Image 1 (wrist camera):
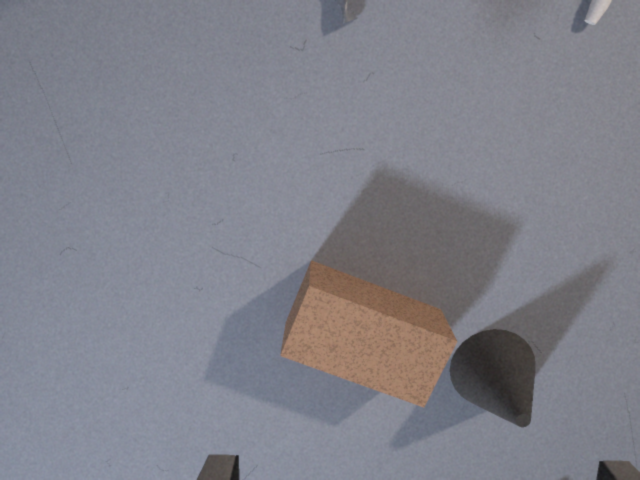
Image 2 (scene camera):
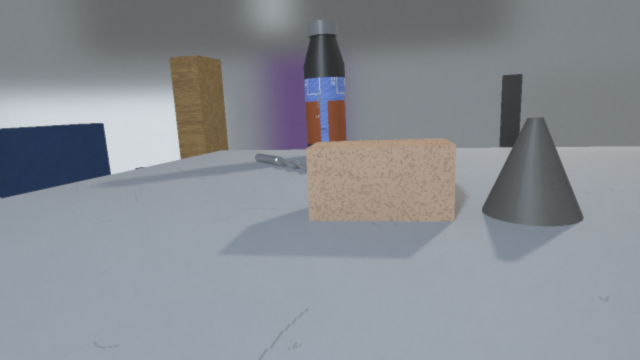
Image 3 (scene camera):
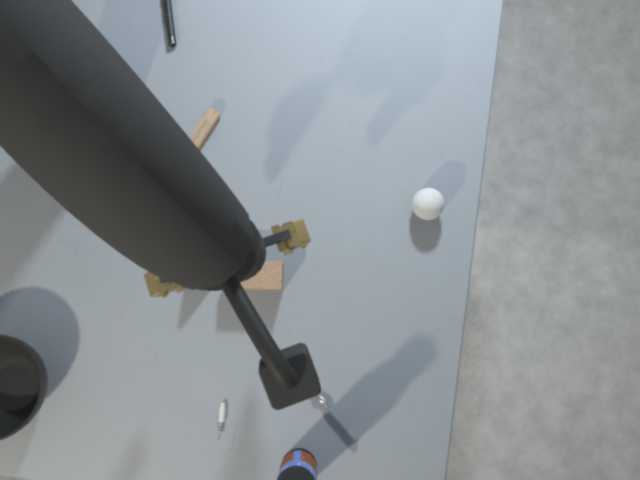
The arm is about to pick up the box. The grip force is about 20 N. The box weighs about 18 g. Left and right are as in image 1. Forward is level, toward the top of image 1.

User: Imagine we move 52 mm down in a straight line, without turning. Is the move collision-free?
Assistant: Yes
